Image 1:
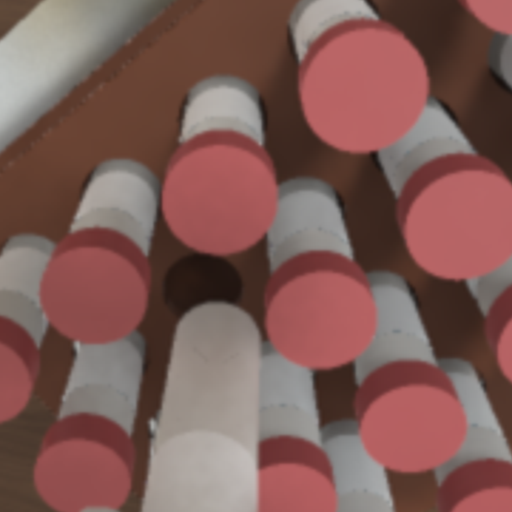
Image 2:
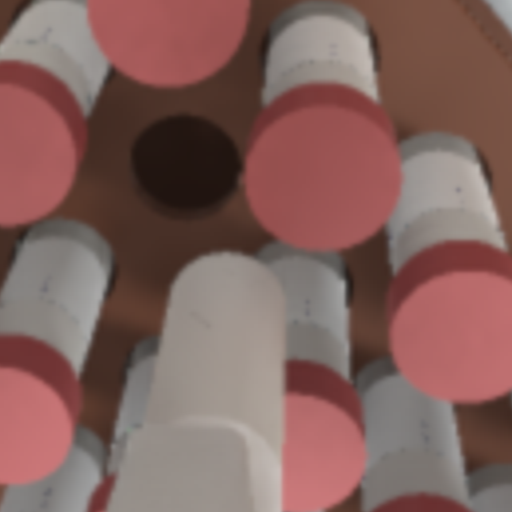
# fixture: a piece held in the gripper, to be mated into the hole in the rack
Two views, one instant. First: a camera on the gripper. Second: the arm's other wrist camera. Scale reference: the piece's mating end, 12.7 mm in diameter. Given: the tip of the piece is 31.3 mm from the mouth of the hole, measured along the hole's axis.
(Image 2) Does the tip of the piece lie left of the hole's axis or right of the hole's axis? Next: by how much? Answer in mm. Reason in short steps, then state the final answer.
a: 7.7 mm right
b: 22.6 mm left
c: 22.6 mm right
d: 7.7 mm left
Leading end at (227, 302), hole at (184, 168)
Gap along the axis ≈ 31.3 mm
Pushed straight in, it lands at (240, 190)
Its miss has a component of 58.6 px right
Scale that way ≈ 7.61 px/mm
Offset = 58.6 / 7.61 = 7.7 mm
So: a
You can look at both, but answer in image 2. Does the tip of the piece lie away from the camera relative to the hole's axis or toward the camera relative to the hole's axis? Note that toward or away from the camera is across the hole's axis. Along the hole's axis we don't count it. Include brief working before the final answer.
Image 2: leading end at (227, 302), hole at (184, 168)
Image 1: leading end at (217, 337), hole at (202, 290)
Let g be the gap along the axis, d the offset away from image 2's camera, and s the offset to the right in image 2
s ≈ 7.7 mm
In image 2 it looks 13.2 mm out along the axis: 0.39 g + 0.92 d - 0.05 s = 13.2
In image 1 it looks 2.8 mm across the axis (right is positive): 0.99 d + 0.14 s = 2.8
Solving: g = 30.7 mm, d = 1.7 mm
So: Away
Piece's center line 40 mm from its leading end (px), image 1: (200, 504)
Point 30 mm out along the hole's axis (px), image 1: (196, 373)
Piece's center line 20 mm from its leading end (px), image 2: (217, 394)
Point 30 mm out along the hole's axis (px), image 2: (162, 271)
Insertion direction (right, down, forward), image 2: [0.13, -0.42, 0.90]
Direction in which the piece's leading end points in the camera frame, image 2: [0.12, -0.39, 0.91]
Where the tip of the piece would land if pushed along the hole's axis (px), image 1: (220, 254)
